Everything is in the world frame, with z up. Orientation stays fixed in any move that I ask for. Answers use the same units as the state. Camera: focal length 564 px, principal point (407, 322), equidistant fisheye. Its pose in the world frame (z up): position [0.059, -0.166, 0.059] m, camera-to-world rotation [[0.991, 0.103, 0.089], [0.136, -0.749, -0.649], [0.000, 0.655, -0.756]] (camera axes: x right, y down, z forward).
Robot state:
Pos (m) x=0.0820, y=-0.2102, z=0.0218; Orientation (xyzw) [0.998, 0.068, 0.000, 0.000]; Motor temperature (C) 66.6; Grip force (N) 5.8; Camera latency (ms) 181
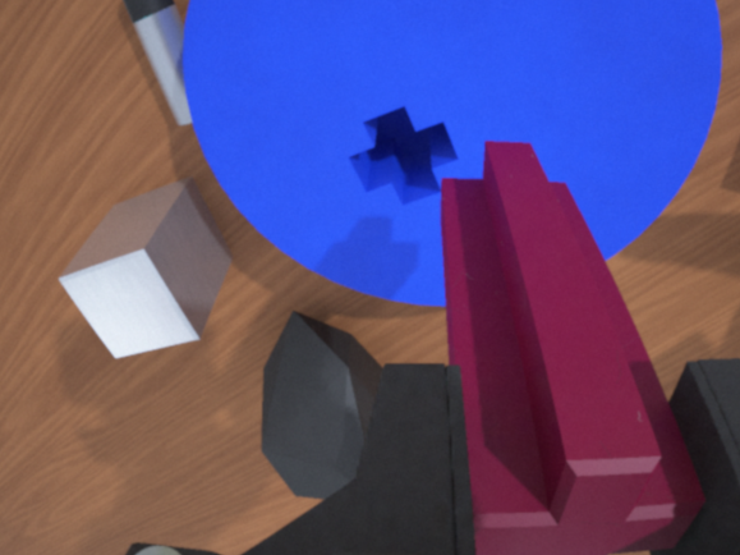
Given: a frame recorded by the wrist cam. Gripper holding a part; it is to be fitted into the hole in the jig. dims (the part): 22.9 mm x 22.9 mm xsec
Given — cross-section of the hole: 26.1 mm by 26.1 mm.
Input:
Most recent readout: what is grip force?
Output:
5.8 N

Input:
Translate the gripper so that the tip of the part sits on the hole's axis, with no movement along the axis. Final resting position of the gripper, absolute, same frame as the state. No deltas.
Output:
x=0.0651, y=-0.2235, z=0.0218
